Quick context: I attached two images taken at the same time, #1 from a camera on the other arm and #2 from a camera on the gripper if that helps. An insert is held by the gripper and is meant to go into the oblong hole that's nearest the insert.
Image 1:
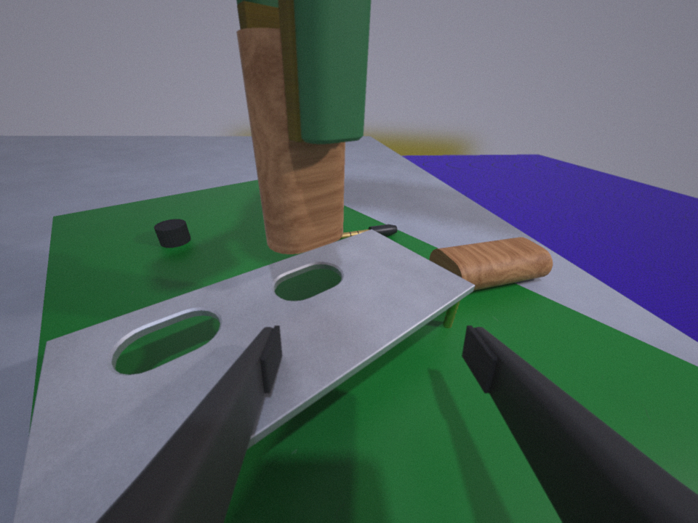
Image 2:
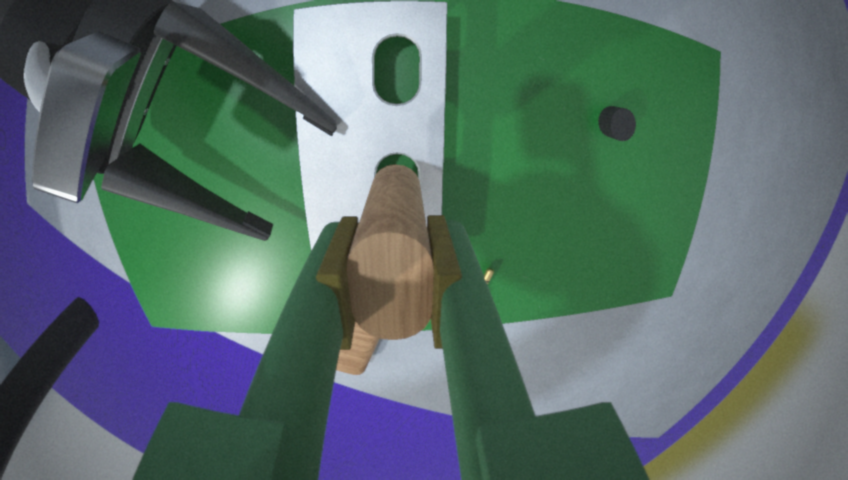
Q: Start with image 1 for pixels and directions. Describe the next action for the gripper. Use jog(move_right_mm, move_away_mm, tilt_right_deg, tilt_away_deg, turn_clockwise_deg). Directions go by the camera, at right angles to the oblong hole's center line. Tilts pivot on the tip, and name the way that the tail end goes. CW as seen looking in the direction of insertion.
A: jog(0.0, 0.0, 0, 0, 0)
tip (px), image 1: (306, 236)
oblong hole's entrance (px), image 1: (308, 279)
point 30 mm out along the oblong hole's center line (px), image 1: (306, 229)
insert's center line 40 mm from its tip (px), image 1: (301, 150)
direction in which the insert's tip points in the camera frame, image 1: [-0.03, 0.85, 0.53]
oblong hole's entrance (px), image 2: (397, 186)
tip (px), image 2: (396, 202)
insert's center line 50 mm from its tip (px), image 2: (393, 249)
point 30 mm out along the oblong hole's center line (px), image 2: (396, 205)
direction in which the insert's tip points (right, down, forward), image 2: [-0.06, -0.45, 0.89]
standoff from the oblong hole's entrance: 26.0 mm
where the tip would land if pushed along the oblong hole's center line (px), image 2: (397, 186)
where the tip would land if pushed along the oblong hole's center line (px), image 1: (308, 279)
